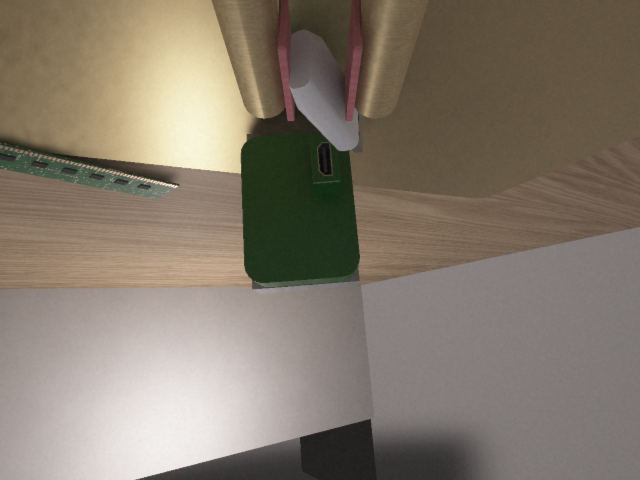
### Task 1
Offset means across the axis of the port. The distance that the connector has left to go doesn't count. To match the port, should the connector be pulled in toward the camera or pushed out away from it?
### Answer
Pushed out

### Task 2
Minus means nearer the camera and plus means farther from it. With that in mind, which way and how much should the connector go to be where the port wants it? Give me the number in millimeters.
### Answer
+5.9 mm

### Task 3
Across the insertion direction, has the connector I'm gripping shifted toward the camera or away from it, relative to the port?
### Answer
It has shifted toward the camera.

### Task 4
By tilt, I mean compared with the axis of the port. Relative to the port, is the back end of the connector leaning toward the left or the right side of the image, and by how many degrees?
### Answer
Toward the left side, 22 degrees

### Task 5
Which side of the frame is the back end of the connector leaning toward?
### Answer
Left

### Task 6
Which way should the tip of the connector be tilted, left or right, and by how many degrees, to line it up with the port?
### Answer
Left, 22 degrees

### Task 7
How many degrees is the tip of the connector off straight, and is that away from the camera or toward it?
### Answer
4°, away from the camera

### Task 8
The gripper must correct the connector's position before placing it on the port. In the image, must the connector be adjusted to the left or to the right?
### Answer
To the left

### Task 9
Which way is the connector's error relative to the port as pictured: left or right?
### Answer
Right

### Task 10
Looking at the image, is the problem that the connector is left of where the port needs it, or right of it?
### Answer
It's right of it.

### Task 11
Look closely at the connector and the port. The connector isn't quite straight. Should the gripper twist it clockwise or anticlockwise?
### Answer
anticlockwise
